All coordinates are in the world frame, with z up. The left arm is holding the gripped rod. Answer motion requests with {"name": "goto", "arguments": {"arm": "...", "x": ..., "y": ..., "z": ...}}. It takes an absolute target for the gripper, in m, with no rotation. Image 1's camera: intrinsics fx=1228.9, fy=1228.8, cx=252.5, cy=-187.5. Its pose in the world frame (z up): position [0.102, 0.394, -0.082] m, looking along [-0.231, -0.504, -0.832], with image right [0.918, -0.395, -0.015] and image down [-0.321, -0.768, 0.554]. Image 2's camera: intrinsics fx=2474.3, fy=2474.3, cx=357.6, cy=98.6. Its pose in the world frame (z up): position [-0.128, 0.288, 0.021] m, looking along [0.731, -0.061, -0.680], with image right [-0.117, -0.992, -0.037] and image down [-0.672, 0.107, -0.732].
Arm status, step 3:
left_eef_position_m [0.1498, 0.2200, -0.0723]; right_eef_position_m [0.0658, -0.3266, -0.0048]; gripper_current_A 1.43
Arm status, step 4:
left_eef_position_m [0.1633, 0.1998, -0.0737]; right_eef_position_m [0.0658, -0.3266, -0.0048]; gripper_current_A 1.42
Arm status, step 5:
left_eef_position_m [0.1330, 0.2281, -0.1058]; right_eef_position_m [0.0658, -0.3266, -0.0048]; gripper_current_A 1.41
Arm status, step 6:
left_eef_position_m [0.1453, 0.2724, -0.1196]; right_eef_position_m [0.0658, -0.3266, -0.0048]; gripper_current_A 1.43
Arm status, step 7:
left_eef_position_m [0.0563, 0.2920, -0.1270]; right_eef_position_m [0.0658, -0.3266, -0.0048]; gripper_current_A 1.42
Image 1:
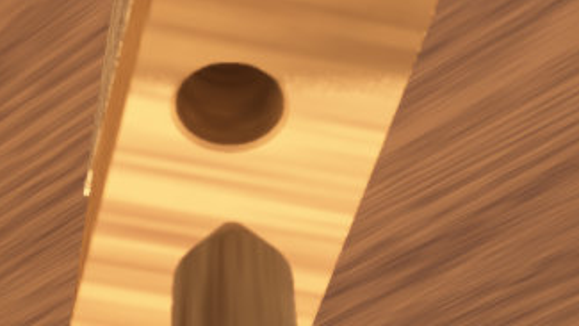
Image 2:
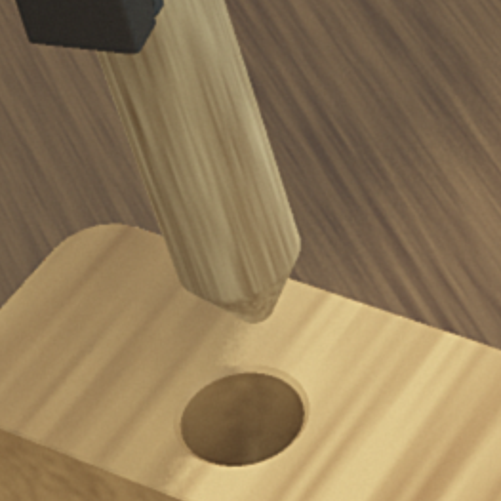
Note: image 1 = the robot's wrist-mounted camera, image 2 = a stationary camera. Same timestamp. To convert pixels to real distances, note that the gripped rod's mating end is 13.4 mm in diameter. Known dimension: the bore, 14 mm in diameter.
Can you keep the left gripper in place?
{"name": "goto", "arguments": {"arm": "left", "x": 0.0563, "y": 0.2920, "z": -0.1270}}
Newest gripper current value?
1.42 A
